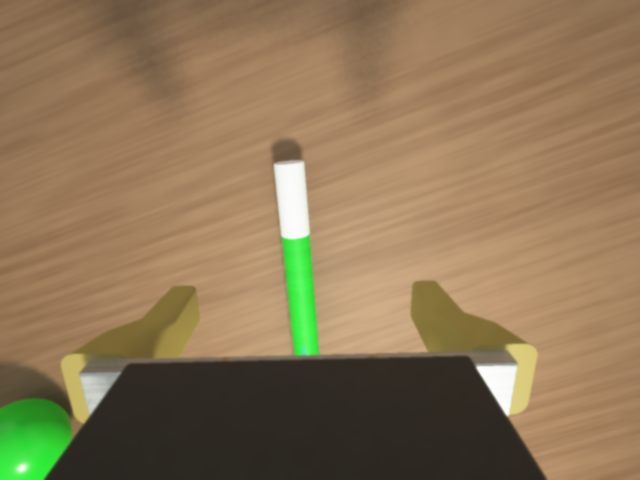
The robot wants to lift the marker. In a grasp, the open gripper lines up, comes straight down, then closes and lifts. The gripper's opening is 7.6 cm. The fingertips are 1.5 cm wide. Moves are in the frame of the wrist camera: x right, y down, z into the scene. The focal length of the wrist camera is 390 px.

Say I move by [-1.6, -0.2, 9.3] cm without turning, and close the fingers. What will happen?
It's held firmly, and lifts cleanly.

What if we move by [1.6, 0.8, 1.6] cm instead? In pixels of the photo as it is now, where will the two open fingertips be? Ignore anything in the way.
[250, 319] and [441, 315]

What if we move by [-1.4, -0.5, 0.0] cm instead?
[158, 291] and [371, 286]

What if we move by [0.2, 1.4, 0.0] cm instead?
[204, 343] and [417, 338]

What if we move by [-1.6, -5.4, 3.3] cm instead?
[184, 170] and [356, 167]

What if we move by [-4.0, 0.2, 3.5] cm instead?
[132, 295] and [302, 291]

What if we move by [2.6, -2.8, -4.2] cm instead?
[249, 221] and [552, 215]

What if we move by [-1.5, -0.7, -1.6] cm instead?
[134, 290] and [375, 285]
